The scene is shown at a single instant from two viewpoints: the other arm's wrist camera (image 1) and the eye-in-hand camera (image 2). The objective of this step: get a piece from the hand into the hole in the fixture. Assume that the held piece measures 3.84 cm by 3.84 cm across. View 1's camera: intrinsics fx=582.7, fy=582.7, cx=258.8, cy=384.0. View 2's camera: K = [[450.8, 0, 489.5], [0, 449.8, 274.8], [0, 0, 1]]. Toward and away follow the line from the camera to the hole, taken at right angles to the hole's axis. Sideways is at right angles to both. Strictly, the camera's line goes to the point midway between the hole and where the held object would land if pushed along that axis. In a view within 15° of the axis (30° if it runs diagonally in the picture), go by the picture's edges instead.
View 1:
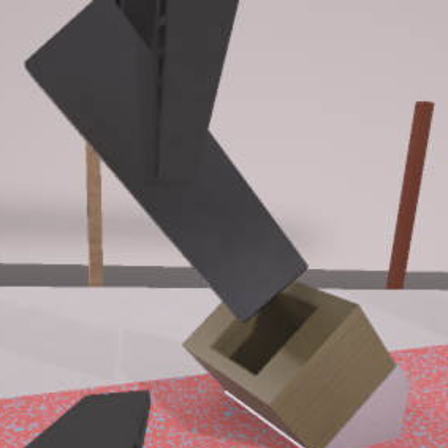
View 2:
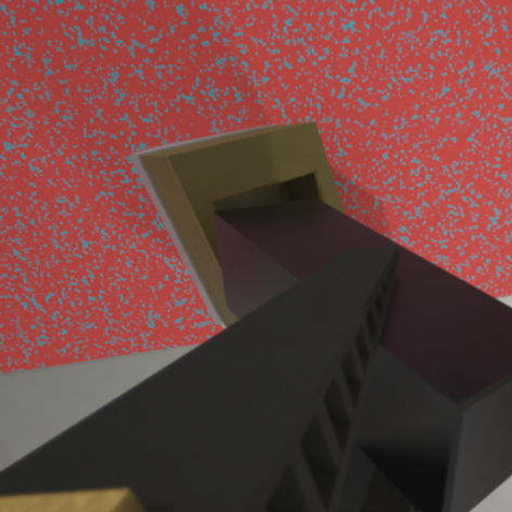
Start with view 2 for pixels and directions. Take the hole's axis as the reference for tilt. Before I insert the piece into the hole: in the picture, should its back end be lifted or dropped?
Lifted
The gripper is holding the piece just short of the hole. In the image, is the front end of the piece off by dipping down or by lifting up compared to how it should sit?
up
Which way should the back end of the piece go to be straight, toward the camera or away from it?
Toward the camera, by 6°.
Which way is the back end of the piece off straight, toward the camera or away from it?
Away from the camera, by 6°.
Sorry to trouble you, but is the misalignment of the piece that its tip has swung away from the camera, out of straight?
No
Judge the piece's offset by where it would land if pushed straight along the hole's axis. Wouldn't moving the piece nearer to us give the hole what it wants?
No
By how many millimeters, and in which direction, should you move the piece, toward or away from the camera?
10.3 mm away from the camera
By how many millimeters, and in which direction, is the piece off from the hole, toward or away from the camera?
10.3 mm toward the camera
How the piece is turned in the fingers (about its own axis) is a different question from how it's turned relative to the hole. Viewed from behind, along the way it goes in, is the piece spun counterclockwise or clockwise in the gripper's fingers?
clockwise
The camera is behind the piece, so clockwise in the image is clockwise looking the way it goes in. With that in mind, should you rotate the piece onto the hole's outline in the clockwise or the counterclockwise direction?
Rotate it in the counterclockwise direction.
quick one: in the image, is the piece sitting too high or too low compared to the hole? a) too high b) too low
b
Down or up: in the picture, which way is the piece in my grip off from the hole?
down
